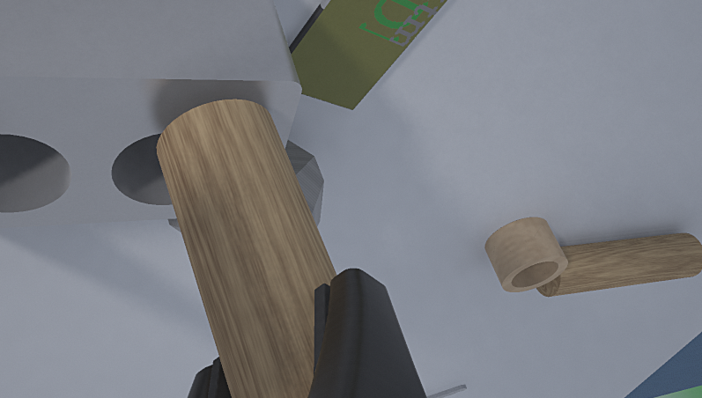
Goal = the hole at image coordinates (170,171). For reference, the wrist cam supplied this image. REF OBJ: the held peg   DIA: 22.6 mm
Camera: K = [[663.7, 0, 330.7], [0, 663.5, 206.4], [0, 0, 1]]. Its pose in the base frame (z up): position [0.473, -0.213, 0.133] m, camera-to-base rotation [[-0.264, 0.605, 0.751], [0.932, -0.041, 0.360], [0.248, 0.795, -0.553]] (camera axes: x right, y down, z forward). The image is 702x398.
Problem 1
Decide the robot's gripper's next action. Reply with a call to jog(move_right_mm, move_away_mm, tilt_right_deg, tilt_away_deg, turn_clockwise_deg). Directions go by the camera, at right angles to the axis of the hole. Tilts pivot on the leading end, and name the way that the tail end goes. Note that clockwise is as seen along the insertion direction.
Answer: jog(-9.8, 11.5, -7, -7, 0)
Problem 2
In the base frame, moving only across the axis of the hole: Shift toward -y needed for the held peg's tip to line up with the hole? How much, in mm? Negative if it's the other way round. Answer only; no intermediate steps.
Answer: 7.0
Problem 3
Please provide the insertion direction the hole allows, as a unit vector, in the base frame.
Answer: [0.00, 0.00, -1.00]
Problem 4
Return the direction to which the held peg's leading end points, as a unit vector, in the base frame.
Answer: [-0.09, -0.14, -0.99]
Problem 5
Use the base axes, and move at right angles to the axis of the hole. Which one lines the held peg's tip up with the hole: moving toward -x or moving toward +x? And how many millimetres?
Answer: 13.3 mm +x
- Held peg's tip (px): [216, 139]
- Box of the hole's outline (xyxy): [111, 132, 226, 205]
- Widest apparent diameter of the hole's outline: 115 px
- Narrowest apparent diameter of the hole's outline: 72 px
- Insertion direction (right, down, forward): [-0.25, -0.80, 0.55]
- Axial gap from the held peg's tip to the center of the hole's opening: 3.5 mm
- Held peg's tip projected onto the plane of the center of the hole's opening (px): [213, 125]
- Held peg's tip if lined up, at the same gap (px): [172, 184]
